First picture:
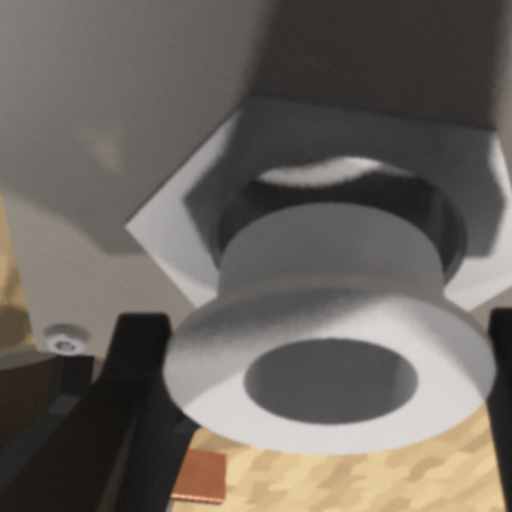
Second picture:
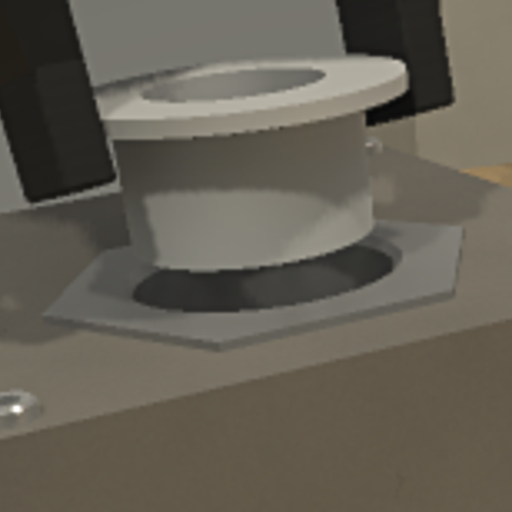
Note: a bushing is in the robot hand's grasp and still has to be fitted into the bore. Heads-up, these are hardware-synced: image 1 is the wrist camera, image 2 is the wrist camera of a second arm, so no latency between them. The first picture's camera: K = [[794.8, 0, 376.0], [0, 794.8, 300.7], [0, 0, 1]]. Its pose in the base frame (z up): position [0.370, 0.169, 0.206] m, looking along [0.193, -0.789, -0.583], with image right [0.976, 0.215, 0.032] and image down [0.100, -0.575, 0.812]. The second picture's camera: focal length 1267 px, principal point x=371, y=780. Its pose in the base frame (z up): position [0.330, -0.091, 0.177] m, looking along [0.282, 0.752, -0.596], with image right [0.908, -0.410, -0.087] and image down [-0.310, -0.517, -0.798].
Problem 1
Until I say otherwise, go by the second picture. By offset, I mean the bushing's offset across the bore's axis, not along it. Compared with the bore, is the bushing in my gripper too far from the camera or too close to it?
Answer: It's too close to the camera.
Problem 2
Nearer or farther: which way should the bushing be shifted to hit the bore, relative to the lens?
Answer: Farther
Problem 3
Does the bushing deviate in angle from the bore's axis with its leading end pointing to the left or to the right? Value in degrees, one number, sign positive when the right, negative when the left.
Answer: 0
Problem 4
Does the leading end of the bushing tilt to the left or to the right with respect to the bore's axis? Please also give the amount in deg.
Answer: 0°
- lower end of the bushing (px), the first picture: x=331, y=278
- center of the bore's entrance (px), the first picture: x=339, y=250
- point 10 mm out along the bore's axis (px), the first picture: x=339, y=306
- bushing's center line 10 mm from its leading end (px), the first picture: x=331, y=335
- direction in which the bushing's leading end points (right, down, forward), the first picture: [-0.03, -0.81, 0.58]
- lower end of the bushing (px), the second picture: x=253, y=235
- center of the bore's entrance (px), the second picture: x=262, y=268
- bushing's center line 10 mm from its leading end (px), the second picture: x=242, y=152
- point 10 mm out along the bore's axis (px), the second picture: x=252, y=188
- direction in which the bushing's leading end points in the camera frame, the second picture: [0.09, 0.80, 0.60]
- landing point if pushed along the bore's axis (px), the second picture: x=258, y=271
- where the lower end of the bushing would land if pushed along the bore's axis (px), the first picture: x=331, y=253
